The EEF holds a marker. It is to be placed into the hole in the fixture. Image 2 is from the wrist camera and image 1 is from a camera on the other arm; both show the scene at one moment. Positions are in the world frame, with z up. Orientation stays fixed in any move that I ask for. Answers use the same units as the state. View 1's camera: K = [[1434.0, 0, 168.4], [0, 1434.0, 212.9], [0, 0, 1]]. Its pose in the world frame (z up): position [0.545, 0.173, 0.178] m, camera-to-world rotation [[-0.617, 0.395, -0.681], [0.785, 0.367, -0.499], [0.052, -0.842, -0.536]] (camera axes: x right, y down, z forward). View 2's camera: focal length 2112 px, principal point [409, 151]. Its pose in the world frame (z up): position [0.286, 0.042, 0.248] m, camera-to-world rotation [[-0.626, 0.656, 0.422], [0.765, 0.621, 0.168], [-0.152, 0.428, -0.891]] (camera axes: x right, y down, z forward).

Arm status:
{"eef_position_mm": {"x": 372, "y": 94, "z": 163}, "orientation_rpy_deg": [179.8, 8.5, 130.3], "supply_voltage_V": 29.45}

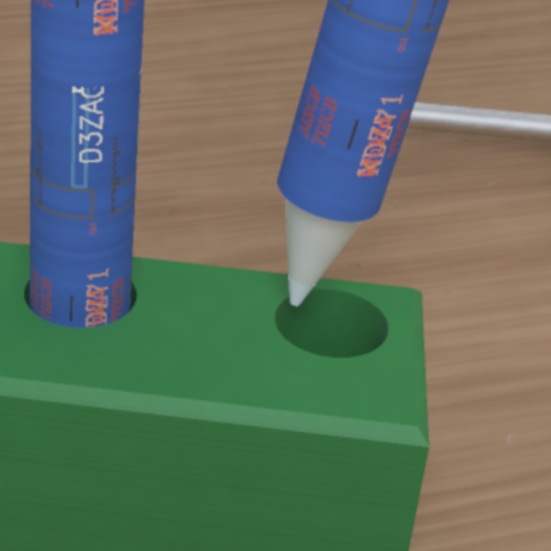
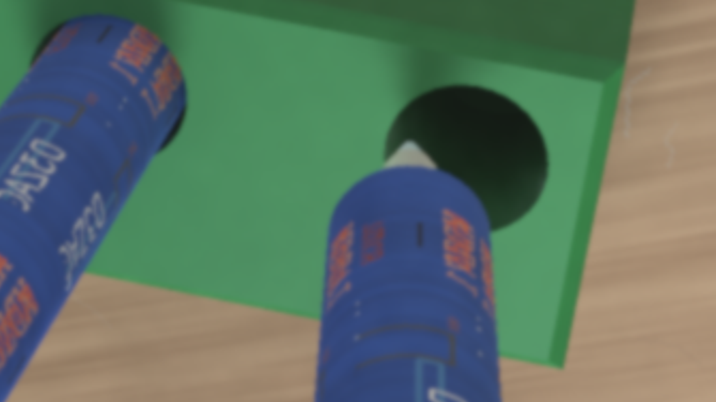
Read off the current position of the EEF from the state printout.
{"x": 372, "y": 94, "z": 163}
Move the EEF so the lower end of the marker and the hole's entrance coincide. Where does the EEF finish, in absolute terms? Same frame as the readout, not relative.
{"x": 370, "y": 100, "z": 161}
